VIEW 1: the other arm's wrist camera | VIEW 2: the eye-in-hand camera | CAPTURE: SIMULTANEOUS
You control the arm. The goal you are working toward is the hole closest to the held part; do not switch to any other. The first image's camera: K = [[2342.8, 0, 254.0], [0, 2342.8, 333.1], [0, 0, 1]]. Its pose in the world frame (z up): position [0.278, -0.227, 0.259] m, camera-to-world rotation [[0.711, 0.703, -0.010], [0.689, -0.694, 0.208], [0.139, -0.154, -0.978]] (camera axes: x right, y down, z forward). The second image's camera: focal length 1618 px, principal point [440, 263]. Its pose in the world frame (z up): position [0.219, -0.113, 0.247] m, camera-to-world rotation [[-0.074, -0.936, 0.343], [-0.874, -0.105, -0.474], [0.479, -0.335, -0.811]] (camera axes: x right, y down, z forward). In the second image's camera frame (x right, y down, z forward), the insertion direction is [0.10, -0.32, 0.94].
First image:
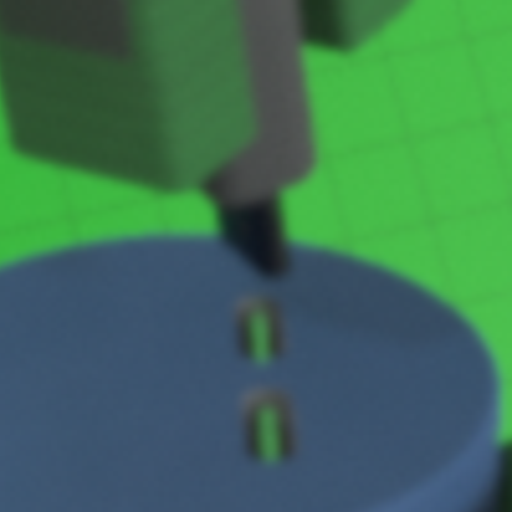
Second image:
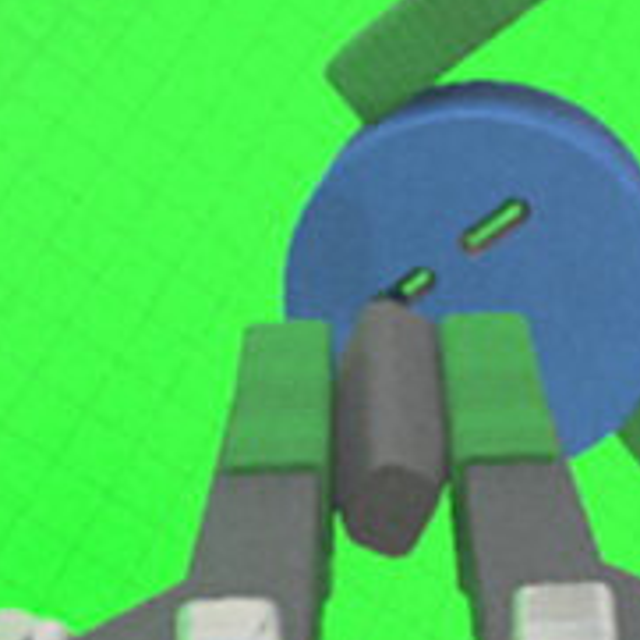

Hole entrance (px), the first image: [260, 327]
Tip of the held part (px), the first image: [255, 252]
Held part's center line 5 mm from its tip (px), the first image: [245, 190]
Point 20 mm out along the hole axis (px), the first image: [257, 56]
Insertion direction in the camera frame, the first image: [0.01, 0.87, 0.48]
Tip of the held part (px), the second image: [385, 321]
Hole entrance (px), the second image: [401, 295]
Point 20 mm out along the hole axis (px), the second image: [376, 366]
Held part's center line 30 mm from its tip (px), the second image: [390, 456]
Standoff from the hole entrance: 5 mm
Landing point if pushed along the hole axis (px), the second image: [391, 305]
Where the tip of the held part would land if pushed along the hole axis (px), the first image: [256, 316]
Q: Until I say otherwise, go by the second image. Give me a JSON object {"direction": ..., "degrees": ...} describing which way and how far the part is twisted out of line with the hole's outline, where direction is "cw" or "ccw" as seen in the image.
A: {"direction": "ccw", "degrees": 24}
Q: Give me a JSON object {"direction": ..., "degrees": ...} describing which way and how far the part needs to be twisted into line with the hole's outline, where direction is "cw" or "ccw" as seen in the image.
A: {"direction": "cw", "degrees": 24}
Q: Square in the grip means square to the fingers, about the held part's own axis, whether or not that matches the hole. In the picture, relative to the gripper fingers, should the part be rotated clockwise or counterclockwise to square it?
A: It should be rotated counterclockwise.
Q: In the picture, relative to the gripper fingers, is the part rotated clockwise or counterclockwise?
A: It's rotated clockwise.
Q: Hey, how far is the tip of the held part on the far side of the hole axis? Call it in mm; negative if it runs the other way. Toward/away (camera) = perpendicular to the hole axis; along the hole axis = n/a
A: 1
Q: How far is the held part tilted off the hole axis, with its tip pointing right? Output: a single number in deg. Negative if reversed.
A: -9
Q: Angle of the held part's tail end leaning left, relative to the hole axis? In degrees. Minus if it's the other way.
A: -9
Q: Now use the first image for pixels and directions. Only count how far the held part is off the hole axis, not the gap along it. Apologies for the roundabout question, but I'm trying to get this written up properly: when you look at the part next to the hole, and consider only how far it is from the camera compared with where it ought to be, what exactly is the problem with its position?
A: It's too far from the camera
